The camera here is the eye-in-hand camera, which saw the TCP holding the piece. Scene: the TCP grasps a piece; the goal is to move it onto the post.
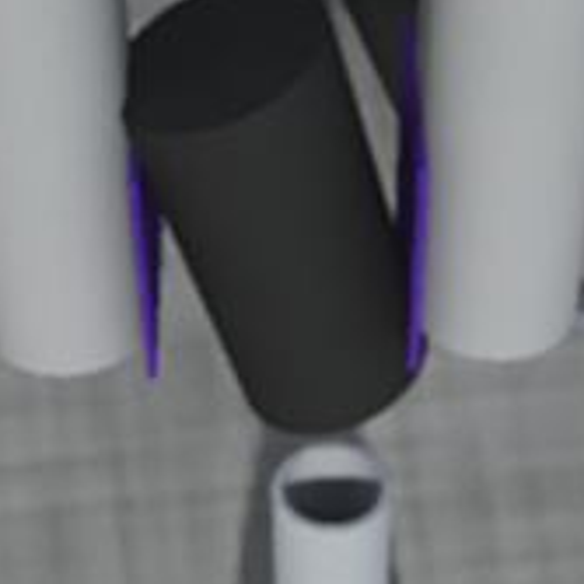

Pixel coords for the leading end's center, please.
(335, 364)

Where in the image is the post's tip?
(332, 486)

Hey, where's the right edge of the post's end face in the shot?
(393, 486)

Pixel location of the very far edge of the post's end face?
(332, 440)

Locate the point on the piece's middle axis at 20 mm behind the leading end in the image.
(263, 173)

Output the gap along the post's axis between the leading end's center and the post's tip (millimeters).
11.8

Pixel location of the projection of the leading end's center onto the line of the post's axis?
(333, 390)

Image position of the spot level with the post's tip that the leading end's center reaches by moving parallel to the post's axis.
(334, 460)

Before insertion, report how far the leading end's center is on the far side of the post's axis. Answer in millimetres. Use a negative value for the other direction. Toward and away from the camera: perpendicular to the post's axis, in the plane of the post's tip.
3.1

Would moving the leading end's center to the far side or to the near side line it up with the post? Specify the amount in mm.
3.1 mm to the near side

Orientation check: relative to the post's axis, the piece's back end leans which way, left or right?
Left

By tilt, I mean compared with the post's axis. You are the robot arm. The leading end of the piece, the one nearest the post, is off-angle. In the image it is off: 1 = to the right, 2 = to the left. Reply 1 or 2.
1
